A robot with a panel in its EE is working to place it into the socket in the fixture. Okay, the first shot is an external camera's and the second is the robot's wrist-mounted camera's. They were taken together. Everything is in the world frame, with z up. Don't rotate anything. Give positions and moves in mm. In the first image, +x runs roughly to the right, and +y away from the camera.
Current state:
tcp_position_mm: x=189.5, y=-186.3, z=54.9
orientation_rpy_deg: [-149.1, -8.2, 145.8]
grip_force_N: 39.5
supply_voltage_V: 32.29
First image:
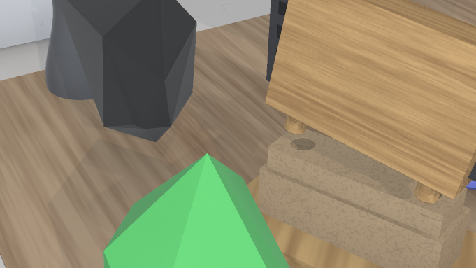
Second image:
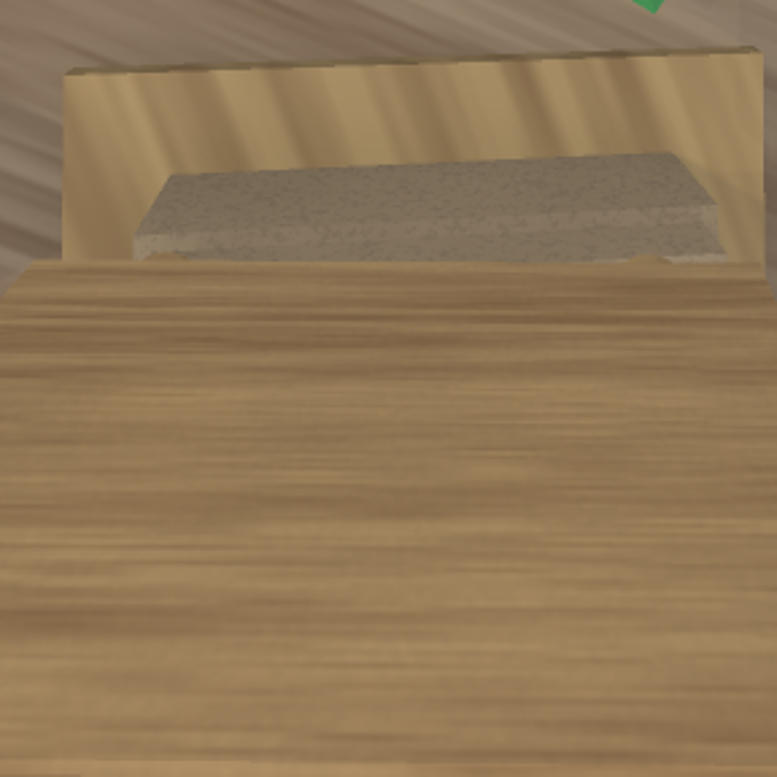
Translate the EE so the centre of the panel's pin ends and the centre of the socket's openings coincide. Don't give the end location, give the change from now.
x=3.9, y=12.3, z=-10.2
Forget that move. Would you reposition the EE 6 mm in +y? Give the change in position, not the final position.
x=0.0, y=6.0, z=0.0
